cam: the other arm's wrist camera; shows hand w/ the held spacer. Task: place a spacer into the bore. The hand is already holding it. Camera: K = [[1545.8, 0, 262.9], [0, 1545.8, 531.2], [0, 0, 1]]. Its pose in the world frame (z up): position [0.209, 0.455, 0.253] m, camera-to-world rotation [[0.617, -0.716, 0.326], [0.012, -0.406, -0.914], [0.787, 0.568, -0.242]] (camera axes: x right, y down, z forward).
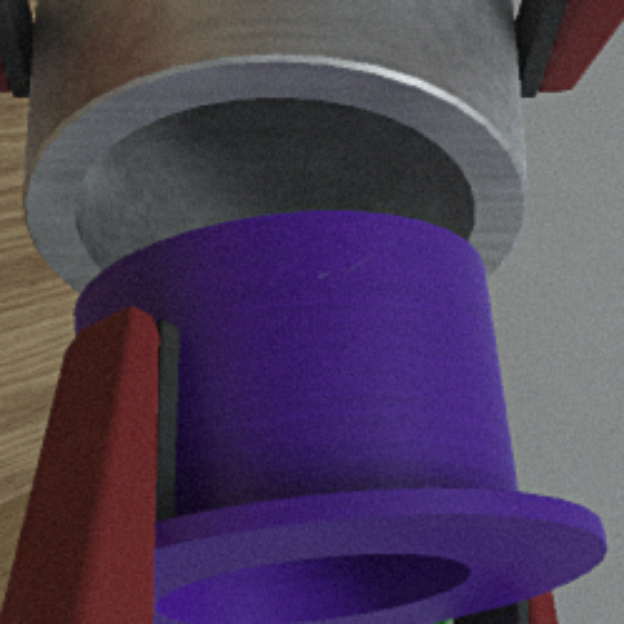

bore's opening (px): x=275, y=225
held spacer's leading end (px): x=279, y=303
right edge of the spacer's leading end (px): x=483, y=282
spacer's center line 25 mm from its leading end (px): x=310, y=566
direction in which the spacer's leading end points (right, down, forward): [-0.11, -0.97, 0.24]
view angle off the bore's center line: 56.1°
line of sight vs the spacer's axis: 67.9°
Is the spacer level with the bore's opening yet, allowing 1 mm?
no
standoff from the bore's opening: 10.0 mm
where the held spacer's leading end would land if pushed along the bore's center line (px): x=279, y=212
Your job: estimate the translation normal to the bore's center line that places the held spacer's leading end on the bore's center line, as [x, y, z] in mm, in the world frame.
[-0.2, -2.2, -0.3]
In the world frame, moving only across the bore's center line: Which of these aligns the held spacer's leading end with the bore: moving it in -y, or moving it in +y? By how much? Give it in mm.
-y, 2.2 mm
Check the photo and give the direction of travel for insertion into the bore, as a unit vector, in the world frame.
[0.79, 0.02, -0.62]
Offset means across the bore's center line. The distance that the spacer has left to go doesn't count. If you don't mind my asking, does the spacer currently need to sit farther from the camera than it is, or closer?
farther
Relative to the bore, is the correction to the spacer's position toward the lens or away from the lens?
Away from the lens
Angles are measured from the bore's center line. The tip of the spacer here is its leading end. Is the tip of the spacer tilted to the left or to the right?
The tip is tilted to the left.
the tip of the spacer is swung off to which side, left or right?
left
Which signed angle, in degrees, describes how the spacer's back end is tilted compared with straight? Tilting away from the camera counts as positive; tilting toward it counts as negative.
+8.8°
